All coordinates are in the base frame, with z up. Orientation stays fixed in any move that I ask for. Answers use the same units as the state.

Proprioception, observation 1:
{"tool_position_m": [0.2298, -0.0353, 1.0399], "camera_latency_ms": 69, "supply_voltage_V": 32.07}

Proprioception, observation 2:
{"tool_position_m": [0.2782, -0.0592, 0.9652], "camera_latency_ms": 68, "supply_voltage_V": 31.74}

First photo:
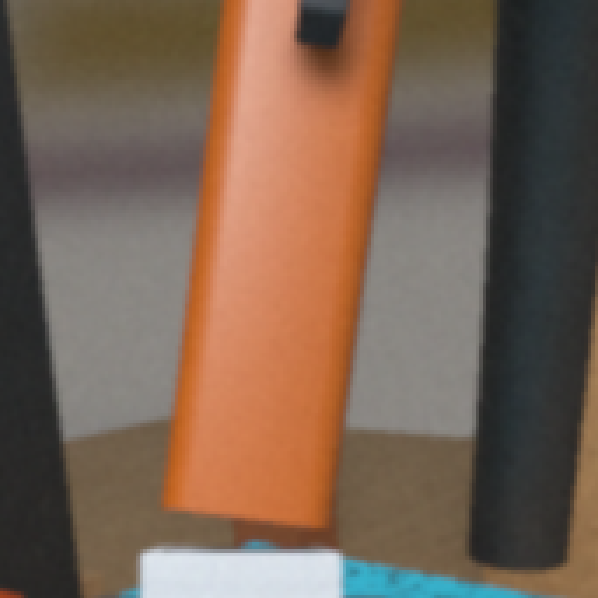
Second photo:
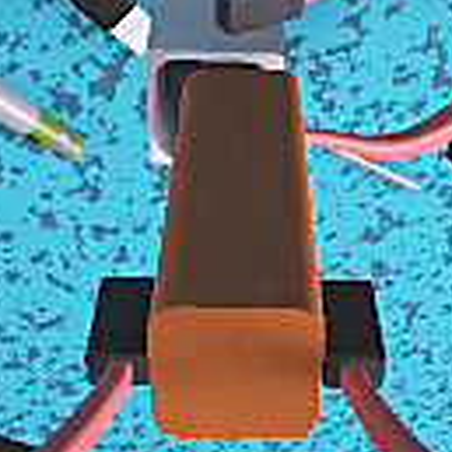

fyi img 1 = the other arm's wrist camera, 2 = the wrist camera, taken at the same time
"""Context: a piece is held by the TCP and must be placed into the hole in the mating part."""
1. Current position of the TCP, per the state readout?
[0.2782, -0.0592, 0.9652]
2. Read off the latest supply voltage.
31.74 V
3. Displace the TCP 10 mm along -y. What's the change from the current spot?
[0.0000, -0.0100, 0.0000]
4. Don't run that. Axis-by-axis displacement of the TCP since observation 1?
[0.0484, -0.0239, -0.0747]
